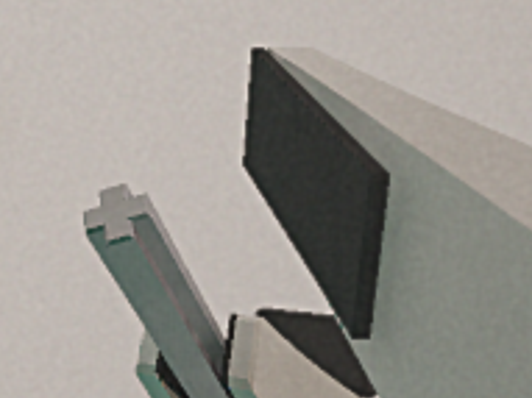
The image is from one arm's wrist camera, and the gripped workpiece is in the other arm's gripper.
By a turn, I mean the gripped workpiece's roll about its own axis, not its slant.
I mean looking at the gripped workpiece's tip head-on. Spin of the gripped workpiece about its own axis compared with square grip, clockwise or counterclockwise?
counterclockwise
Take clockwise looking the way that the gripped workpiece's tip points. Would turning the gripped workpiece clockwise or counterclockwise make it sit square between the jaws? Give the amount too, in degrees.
22.2° counterclockwise
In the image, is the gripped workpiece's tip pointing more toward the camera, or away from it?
toward
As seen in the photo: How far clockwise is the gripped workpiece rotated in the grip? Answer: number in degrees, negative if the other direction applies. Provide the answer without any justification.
-22.2
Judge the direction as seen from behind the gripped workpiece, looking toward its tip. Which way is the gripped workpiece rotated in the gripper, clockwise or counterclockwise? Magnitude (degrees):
22.2° clockwise
